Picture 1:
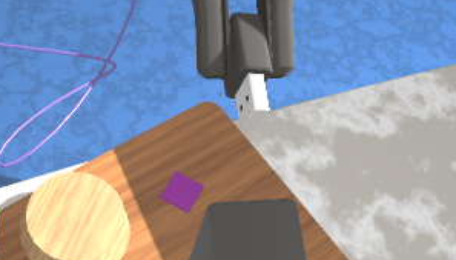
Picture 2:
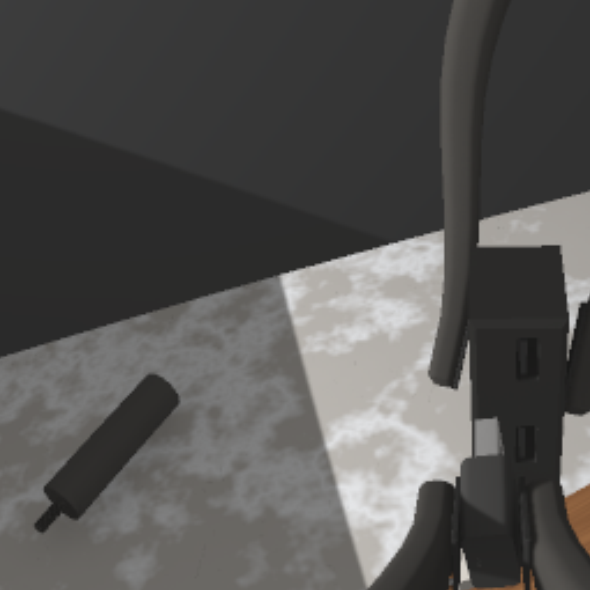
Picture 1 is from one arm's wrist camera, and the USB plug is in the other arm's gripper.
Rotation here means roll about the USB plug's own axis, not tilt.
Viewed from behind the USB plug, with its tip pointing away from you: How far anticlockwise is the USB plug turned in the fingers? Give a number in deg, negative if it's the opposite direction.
8
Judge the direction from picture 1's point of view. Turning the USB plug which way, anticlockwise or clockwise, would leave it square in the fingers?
anticlockwise
